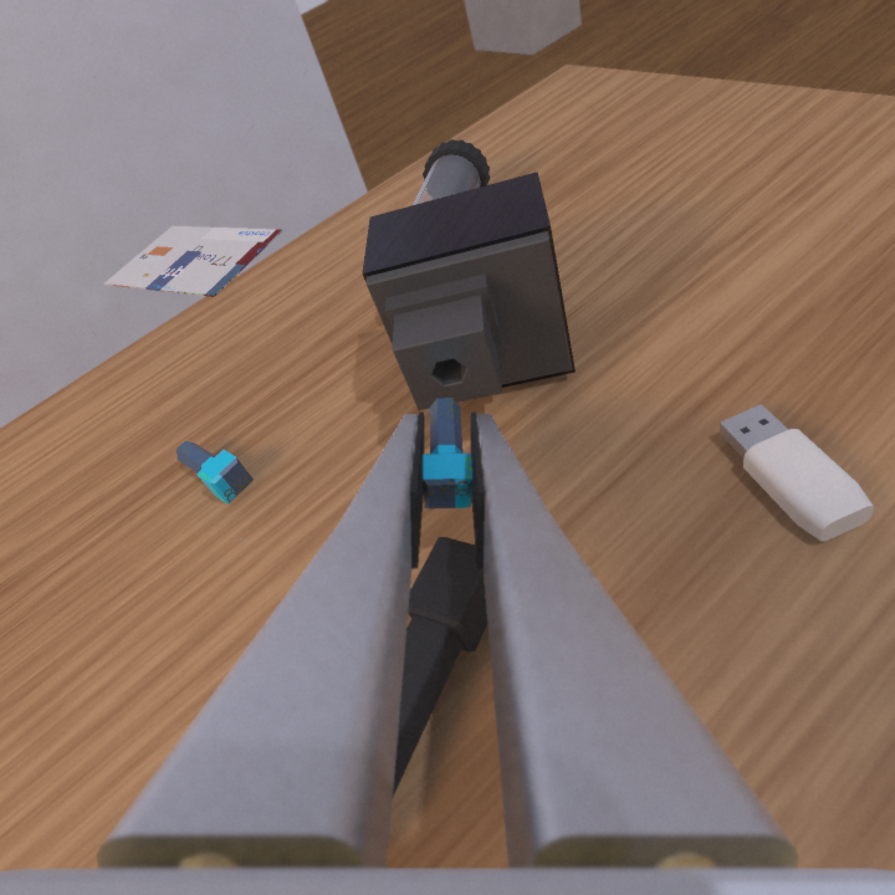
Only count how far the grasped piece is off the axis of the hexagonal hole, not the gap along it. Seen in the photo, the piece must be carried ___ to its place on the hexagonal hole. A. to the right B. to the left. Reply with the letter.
A
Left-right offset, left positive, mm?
1.2 mm
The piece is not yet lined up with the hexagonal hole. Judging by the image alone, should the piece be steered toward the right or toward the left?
Toward the right
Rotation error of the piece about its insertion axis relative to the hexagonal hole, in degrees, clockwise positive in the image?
+15
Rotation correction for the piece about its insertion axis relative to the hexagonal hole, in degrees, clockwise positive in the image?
-15
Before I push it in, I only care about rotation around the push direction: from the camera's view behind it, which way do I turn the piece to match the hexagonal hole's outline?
Counterclockwise
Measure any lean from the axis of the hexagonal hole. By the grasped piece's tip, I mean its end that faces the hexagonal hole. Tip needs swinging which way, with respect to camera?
Away from the camera.
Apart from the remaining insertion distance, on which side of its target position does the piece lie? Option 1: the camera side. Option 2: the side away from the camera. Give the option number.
2
